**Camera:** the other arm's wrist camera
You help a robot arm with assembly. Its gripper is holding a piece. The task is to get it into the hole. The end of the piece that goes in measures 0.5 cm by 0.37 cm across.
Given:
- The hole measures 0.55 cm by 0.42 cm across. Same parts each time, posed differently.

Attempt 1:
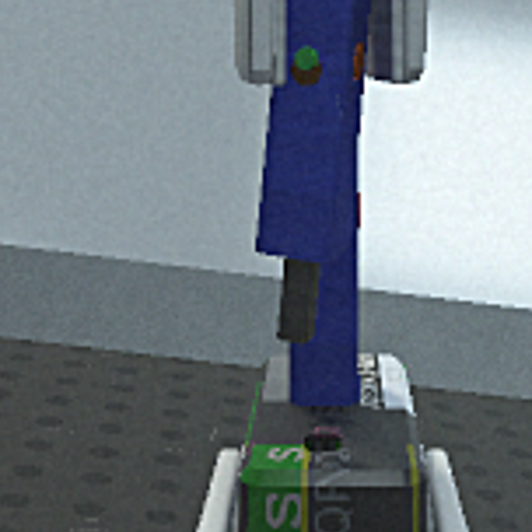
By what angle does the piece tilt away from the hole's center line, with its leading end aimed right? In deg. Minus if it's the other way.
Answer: -5.3
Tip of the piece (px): (295, 337)
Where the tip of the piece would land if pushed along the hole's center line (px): (295, 435)
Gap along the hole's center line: 11 mm

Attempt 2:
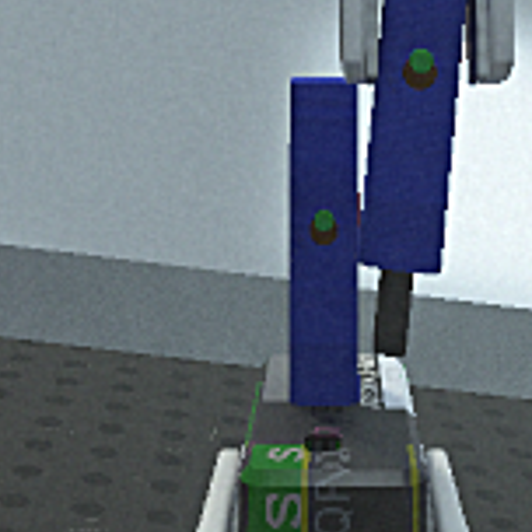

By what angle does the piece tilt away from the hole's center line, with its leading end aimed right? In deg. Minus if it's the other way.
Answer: -6.3
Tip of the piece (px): (388, 349)
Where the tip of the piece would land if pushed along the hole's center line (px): (389, 458)
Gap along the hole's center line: 11 mm

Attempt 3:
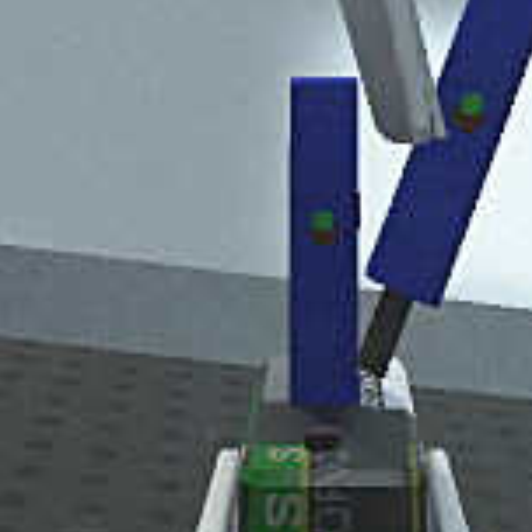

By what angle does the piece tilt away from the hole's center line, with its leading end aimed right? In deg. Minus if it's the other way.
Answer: -21.9
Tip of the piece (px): (370, 367)
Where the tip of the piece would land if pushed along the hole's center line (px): (371, 439)
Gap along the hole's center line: 8 mm

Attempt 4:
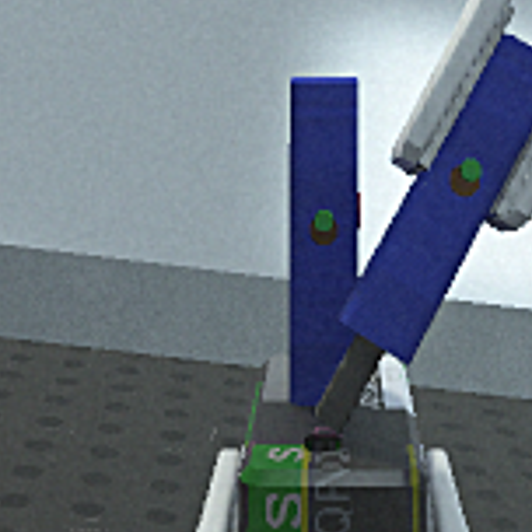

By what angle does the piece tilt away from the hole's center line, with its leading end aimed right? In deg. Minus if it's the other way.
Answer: -31.2
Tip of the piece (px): (327, 423)
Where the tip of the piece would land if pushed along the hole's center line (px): (327, 436)
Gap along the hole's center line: 1 mm

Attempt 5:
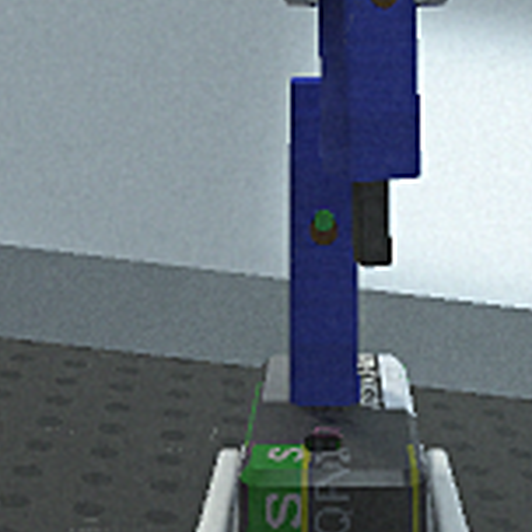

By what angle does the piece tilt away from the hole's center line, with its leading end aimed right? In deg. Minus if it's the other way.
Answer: 1.2
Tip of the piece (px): (372, 262)
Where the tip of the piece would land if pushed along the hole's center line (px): (373, 443)
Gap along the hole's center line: 20 mm

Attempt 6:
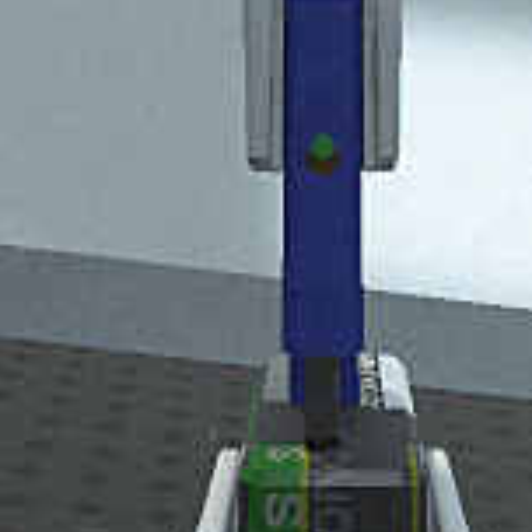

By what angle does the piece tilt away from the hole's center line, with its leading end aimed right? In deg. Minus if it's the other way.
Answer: 0.0
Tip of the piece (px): (322, 431)
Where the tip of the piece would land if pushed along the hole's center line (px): (322, 442)
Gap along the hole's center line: 1 mm
